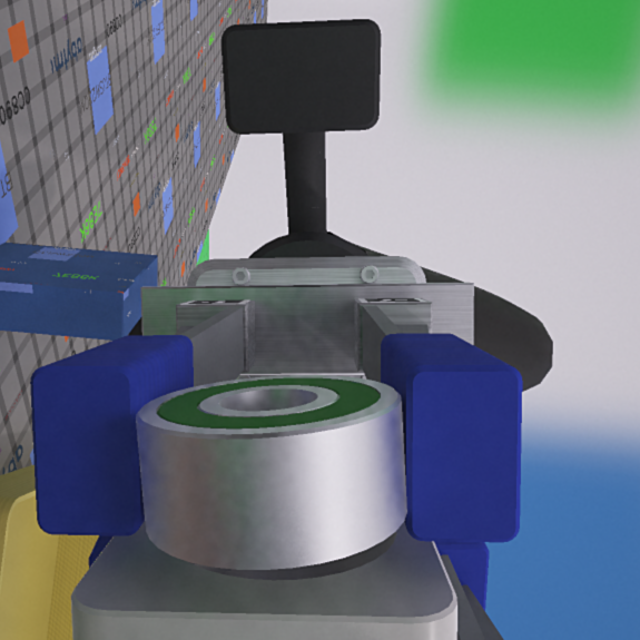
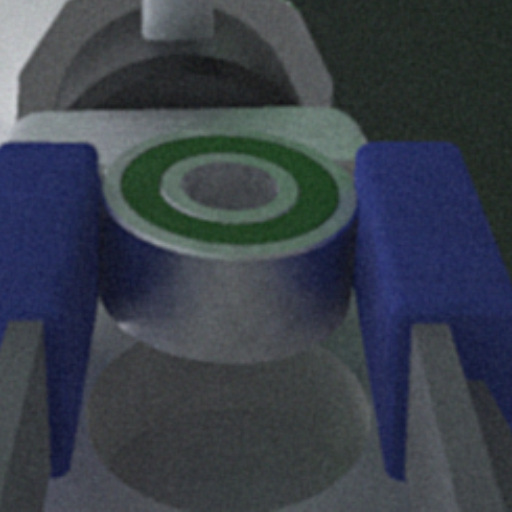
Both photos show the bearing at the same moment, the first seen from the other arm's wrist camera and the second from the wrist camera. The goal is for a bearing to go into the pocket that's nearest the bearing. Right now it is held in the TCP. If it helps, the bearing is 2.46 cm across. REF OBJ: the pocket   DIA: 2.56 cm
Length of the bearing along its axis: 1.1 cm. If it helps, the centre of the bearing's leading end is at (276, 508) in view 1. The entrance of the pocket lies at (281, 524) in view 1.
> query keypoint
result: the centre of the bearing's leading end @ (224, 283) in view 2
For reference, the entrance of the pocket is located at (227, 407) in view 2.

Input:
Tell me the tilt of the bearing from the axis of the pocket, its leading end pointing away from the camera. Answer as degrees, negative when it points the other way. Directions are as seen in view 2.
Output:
-1
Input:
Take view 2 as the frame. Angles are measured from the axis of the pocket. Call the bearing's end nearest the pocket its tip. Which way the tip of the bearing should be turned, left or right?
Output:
It should be turned to the right.
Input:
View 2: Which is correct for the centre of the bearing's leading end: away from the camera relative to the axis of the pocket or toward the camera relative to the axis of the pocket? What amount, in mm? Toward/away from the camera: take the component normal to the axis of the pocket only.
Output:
10 mm away
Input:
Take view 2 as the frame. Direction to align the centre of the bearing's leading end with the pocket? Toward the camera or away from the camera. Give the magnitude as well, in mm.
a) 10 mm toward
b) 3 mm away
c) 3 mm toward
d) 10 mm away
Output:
a
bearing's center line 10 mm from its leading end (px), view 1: (268, 405)
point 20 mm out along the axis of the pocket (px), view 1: (278, 348)
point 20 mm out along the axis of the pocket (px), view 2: (227, 211)
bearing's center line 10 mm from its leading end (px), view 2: (229, 191)
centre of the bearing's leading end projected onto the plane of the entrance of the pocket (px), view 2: (224, 335)
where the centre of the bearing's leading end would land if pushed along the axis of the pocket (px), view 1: (277, 568)
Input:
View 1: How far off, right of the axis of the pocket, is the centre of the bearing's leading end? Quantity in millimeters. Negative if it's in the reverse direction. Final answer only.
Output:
0
